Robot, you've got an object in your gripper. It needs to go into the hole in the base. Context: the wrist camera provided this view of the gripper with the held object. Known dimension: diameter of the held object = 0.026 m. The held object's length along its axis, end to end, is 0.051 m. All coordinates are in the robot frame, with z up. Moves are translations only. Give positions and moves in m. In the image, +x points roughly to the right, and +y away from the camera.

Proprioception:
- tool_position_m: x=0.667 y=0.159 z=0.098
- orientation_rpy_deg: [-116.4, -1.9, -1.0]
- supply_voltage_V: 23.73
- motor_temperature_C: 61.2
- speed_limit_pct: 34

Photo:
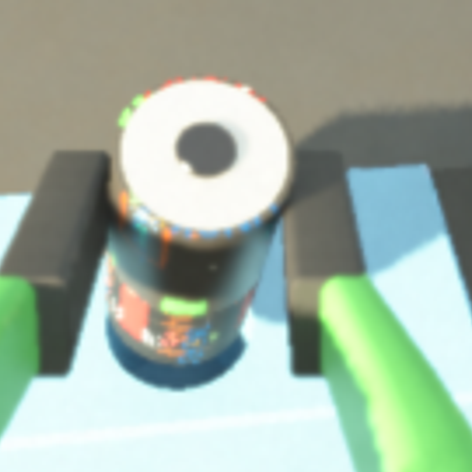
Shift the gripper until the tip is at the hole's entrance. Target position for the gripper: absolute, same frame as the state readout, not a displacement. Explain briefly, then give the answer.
Now at x=0.667 y=0.159 z=0.098
Move by x=0.000 y=0.002 z=-0.013
x: 0.667 + 0.000 = 0.667
y: 0.159 + 0.002 = 0.161
z: 0.098 - 0.013 = 0.085
Answer: x=0.667 y=0.161 z=0.085
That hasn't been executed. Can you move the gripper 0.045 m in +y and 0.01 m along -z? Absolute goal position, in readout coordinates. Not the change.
x=0.667 y=0.204 z=0.088
